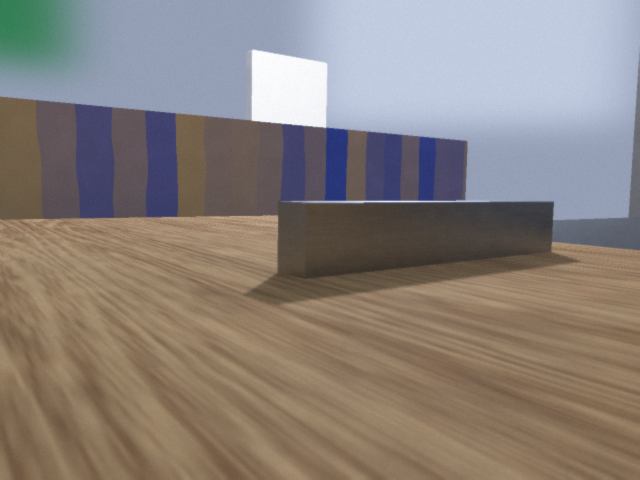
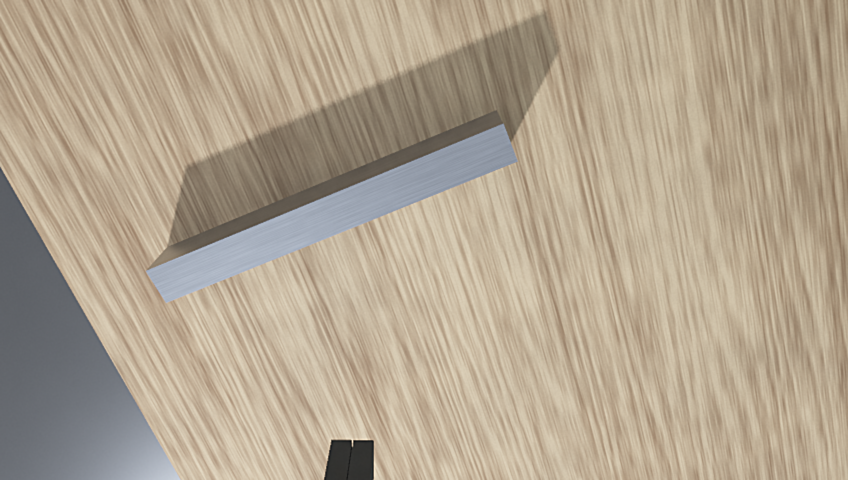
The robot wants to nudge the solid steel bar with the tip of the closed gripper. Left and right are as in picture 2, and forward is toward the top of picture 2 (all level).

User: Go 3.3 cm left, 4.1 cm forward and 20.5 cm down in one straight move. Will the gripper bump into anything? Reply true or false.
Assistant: true
